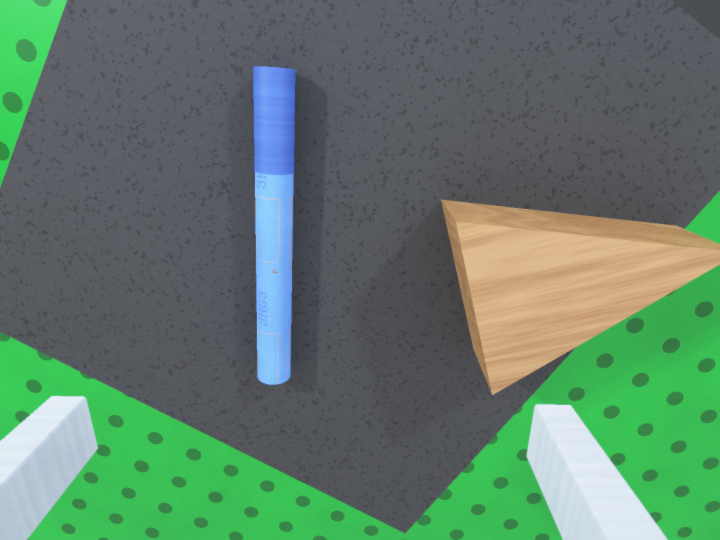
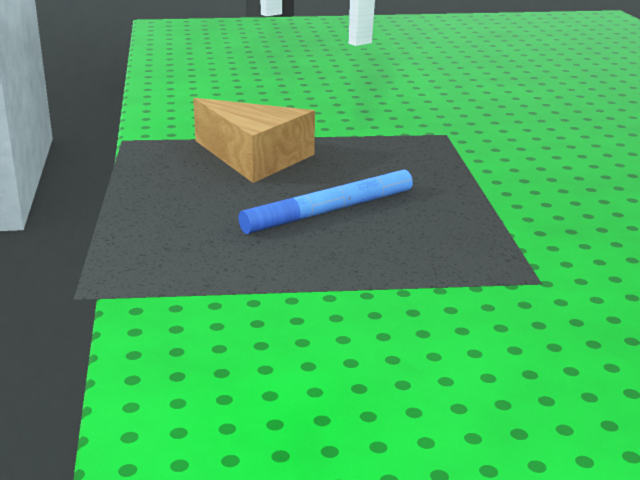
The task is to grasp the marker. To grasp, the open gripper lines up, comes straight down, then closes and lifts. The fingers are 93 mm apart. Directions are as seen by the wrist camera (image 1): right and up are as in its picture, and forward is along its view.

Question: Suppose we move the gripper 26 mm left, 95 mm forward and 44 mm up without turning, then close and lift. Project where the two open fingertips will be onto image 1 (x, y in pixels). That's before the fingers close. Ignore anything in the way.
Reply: [160, 243] and [384, 246]

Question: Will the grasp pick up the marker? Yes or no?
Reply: No
